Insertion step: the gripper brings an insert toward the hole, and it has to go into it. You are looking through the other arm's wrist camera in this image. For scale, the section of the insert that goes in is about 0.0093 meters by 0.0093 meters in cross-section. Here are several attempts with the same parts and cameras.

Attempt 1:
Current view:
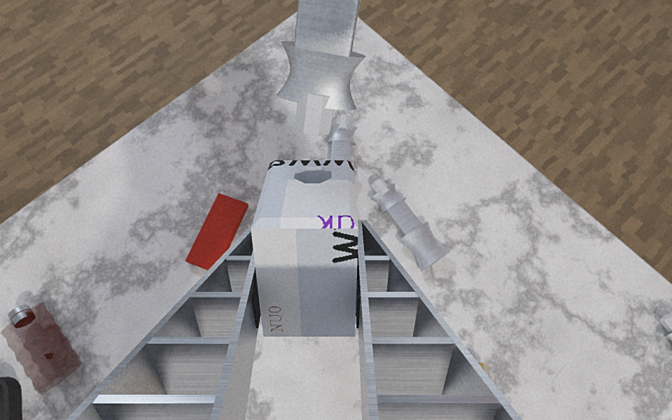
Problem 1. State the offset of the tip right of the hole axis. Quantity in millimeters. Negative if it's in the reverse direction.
0

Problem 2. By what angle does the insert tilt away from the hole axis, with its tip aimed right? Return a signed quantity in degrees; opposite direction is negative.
-9

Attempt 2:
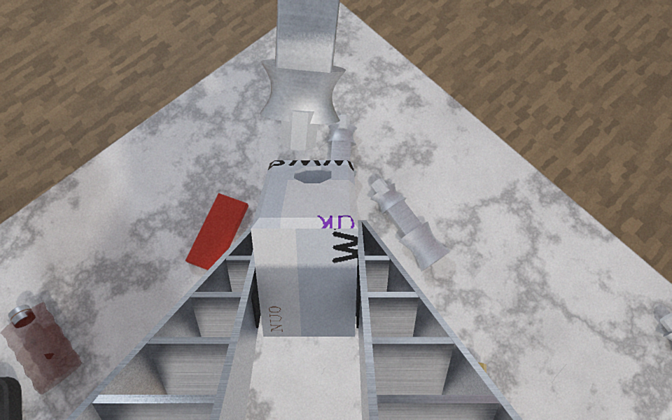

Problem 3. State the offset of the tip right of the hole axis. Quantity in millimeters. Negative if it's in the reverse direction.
-4

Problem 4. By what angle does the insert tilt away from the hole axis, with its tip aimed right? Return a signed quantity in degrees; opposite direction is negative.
-6

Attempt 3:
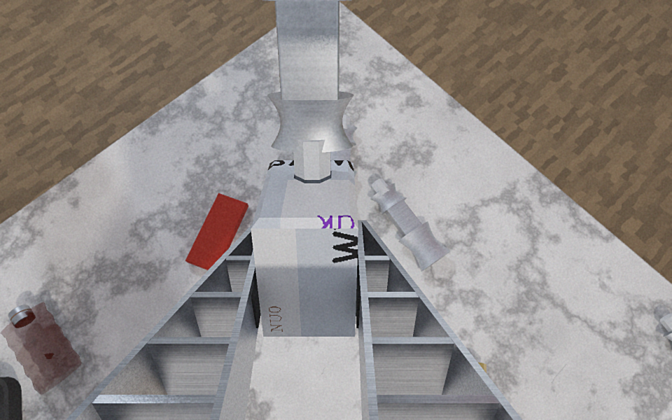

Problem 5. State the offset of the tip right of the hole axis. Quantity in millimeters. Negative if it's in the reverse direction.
0

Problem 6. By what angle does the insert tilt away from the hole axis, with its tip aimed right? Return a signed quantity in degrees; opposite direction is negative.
0

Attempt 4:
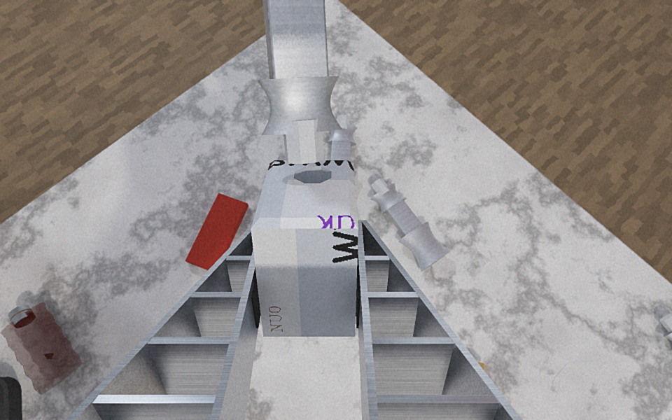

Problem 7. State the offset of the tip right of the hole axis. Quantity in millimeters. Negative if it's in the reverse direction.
-2

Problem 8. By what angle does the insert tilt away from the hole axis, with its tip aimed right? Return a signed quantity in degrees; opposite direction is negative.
2

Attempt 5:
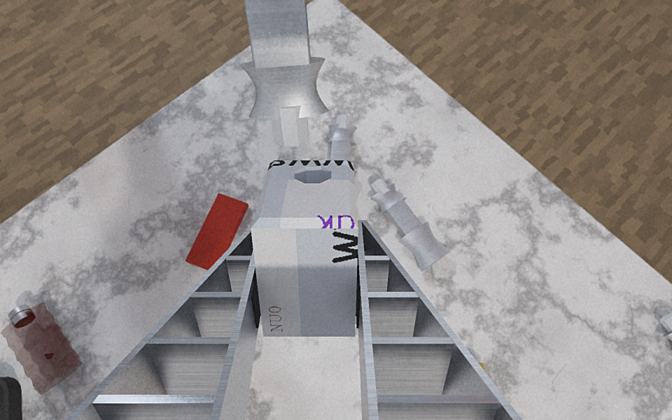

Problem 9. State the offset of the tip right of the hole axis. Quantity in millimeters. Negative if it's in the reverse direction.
-5

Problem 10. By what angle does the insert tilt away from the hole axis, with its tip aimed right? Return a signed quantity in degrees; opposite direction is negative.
3
